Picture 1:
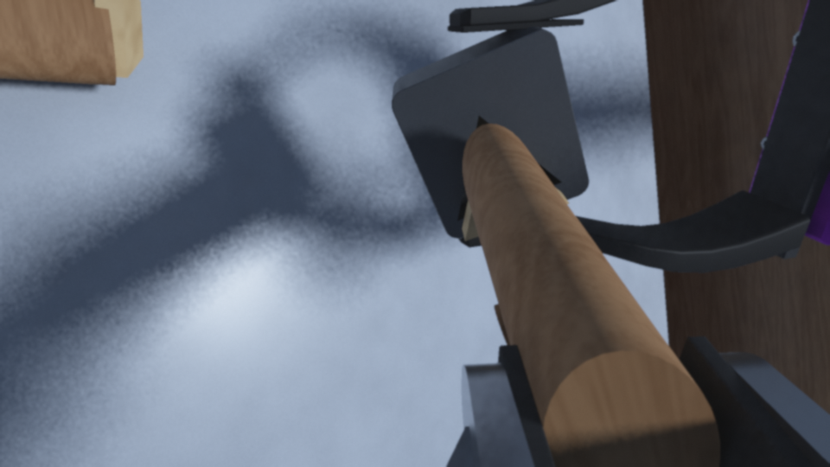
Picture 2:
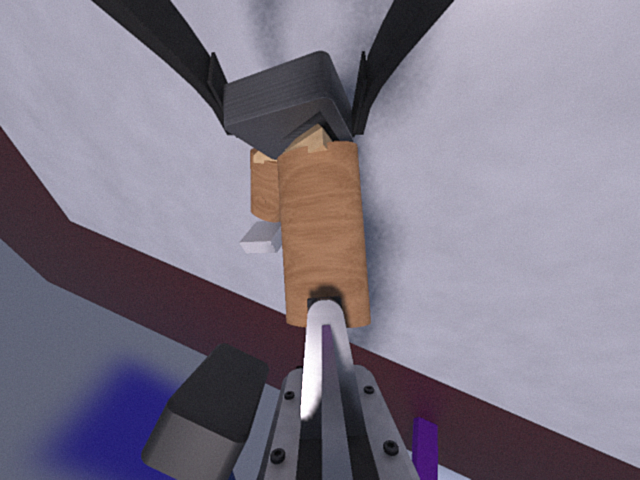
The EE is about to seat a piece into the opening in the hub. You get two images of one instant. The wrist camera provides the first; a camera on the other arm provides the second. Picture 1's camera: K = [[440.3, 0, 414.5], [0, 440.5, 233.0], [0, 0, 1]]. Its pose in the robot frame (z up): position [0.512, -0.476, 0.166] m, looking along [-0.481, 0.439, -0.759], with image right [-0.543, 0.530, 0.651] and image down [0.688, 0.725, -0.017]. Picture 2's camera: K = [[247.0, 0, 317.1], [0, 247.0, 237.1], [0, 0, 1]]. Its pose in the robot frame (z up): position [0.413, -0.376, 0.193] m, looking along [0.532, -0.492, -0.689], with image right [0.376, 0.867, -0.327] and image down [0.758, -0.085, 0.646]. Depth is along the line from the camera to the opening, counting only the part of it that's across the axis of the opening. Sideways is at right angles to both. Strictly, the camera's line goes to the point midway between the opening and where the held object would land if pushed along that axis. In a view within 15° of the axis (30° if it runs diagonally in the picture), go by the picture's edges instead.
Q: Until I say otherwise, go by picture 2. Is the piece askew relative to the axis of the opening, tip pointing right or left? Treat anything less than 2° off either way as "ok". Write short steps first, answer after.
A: Tip at (314, 134)
50 mm back along its center line: (322, 252)
If it were straight, that would be at (322, 252)
The difference has a component of 0.1 px left
At about 2.44 px/mm, that's 0.1 / 2.44 = 0.0 mm
Its rear end leans asin(0.0 / 50) = 0° that way
Final answer: ok

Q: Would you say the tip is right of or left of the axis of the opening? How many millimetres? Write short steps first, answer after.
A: Tip at (314, 134), opening at (312, 133)
Gap along the axis ≈ 0.2 mm
Pushed straight in, it lands at (314, 133)
Its miss has a component of 1.5 px right
Scale that way ≈ 2.38 px/mm
Offset = 1.5 / 2.38 = 0.6 mm
Final answer: Right, 0.6 mm

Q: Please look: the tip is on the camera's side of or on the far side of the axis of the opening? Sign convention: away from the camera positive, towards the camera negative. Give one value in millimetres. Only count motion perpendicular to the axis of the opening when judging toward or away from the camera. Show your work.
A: Picture 2: tip at (314, 134), opening at (312, 133)
Picture 1: tip at (498, 177), opening at (499, 175)
Let g be the gap along the axis, d the offset away from picture 2's camera, and s the offset to the right in picture 2
s ≈ 0.6 mm
In picture 2 it looks 0.3 mm out along the axis: 0.9 g + 0.44 d = 0.3
In picture 1 it looks -0.5 mm across the axis (right is positive): -0.9 d - 0.43 s = -0.5
Solving: g = 0.2 mm, d = 0.3 mm
Final answer: 0.3
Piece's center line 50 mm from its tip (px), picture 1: (555, 299)
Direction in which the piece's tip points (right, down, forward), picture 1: [-0.02, -0.50, 0.86]
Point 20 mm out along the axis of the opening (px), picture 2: (315, 180)
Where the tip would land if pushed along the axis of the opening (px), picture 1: (498, 177)

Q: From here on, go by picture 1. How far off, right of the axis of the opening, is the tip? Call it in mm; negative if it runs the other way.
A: -0.5

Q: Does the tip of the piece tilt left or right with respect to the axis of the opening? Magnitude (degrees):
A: 0°

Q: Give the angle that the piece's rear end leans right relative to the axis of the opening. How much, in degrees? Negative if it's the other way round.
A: 0
